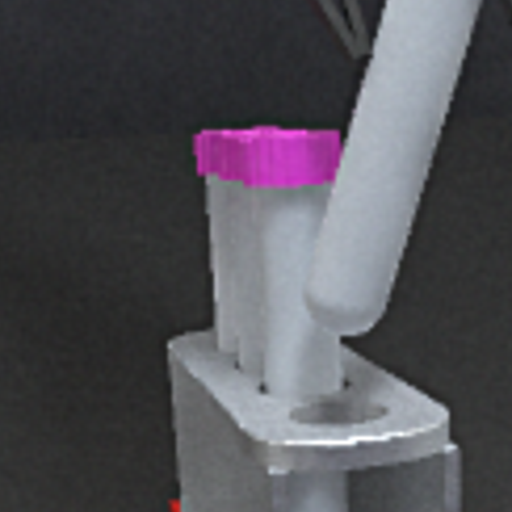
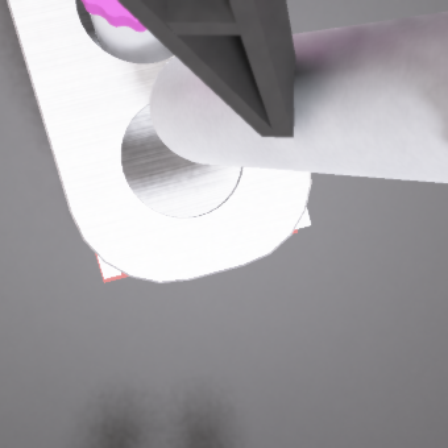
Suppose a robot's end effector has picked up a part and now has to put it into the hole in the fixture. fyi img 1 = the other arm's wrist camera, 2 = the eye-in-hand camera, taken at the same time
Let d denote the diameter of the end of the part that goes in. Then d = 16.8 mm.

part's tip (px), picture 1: [333, 333]
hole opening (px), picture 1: [337, 412]
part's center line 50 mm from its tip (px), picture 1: [408, 86]
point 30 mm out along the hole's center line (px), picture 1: [330, 263]
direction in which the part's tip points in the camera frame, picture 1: [-0.26, 0.92, 0.31]
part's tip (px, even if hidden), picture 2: [186, 107]
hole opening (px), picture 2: [183, 157]
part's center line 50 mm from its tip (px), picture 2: [344, 102]
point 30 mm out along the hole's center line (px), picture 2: [190, 153]
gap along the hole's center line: 15 mm
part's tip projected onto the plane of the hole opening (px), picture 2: [183, 112]
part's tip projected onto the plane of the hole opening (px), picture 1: [337, 403]

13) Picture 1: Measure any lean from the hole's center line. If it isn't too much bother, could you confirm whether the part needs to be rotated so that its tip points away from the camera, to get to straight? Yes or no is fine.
No

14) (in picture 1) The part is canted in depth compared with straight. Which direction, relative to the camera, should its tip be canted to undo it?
Toward the camera

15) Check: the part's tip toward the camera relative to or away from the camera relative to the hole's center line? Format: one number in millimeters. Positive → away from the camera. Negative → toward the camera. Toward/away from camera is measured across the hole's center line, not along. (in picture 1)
7

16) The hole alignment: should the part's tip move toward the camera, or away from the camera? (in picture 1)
toward

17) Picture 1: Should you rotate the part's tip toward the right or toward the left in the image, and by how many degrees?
Toward the right, 19°

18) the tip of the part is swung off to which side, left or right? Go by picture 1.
left
